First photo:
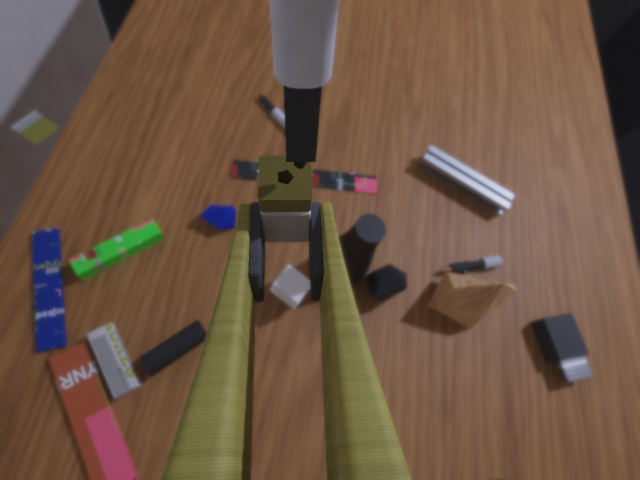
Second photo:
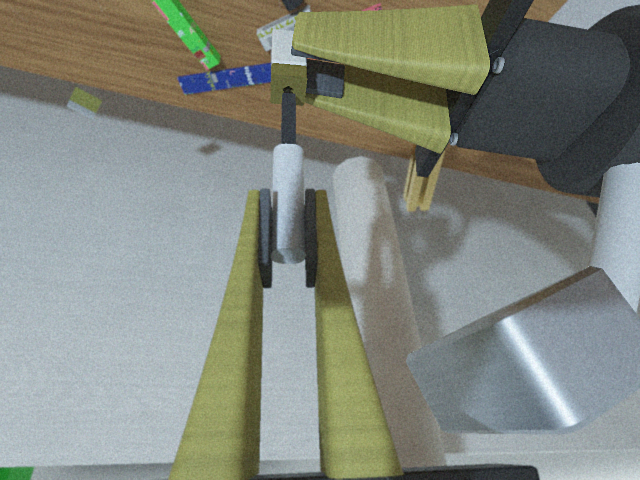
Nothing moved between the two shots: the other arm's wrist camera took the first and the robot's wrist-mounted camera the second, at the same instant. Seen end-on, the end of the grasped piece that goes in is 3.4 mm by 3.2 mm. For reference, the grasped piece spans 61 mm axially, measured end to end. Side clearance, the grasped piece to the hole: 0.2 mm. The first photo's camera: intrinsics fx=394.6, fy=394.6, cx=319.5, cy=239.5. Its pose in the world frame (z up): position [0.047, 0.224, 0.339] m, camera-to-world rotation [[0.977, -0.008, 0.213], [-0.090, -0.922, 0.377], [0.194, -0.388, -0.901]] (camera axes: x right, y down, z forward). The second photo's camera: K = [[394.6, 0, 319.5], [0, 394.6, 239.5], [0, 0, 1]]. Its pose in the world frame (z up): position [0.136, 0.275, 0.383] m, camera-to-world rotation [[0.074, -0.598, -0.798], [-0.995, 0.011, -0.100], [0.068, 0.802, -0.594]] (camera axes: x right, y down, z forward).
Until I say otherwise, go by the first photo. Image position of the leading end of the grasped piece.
(300,166)
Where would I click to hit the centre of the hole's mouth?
(285,177)
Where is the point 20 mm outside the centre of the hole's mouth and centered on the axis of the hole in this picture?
(282,116)
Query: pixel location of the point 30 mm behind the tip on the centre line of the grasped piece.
(303,51)
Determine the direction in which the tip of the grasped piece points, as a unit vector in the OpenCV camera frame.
[-0.06, 0.40, 0.91]
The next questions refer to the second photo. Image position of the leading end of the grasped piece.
(288,90)
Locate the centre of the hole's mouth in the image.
(288,90)
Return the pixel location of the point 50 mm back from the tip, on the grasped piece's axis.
(288,220)
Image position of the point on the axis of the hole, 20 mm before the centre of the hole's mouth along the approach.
(288,134)
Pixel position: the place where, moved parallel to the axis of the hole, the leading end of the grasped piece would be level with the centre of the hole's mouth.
(288,82)
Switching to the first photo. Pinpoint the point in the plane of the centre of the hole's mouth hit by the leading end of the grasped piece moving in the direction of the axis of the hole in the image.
(300,176)
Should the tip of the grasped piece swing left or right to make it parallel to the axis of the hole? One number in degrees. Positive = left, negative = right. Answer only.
0
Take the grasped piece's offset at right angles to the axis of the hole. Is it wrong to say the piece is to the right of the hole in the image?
No
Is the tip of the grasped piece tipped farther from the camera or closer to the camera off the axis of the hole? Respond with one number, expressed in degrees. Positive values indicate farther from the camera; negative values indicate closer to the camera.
0
